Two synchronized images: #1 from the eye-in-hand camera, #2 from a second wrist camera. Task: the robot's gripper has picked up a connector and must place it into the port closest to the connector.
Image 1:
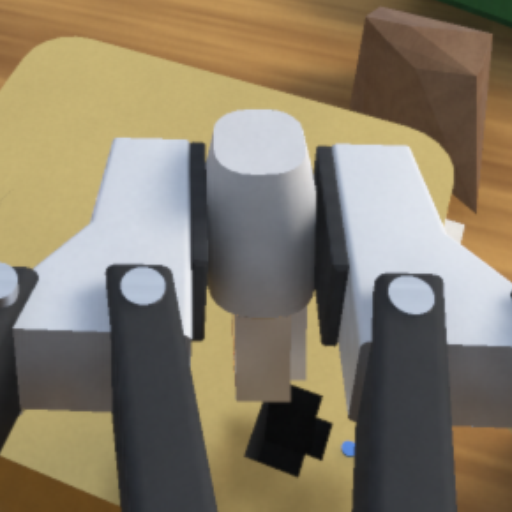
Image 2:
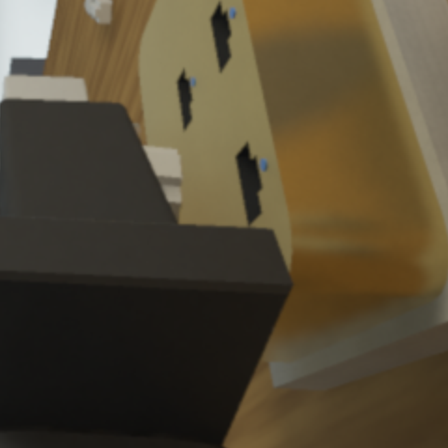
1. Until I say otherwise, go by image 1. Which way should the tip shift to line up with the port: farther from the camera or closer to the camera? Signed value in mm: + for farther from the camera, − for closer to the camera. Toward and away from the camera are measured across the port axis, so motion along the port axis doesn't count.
-0.8
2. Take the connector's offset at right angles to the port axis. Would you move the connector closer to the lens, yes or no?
Yes
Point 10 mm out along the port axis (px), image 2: (187, 180)
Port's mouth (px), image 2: (248, 183)
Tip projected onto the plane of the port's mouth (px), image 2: (240, 191)
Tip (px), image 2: (178, 188)
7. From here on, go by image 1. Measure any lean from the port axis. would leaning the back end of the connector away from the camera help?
no
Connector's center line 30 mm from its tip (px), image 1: (259, 177)
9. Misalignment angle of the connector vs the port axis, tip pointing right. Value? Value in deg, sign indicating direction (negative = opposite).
4
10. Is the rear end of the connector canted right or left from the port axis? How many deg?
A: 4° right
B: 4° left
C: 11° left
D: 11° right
B
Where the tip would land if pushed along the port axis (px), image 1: (255, 414)
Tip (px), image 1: (260, 365)
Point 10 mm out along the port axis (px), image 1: (289, 379)
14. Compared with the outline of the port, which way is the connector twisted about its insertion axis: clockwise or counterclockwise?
It's twisted counterclockwise.
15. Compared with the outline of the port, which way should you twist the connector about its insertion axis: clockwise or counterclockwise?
Twist it clockwise.
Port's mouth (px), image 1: (284, 425)
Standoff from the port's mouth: 10.7 mm
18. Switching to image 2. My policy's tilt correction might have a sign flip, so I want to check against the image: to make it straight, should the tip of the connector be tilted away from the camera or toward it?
The tip should be tilted away from the camera.
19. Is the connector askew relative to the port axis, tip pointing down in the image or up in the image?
Down
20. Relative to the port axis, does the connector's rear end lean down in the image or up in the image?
Up
